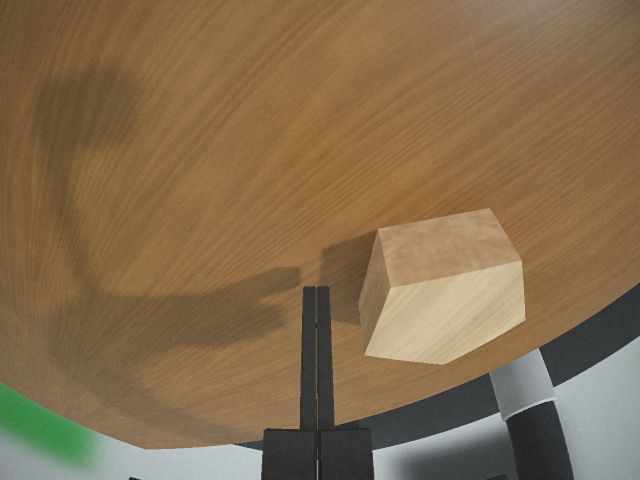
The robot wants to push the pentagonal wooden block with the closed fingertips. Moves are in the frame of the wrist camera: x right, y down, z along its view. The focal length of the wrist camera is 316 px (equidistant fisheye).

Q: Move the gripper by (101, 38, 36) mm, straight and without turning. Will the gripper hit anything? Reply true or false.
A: true
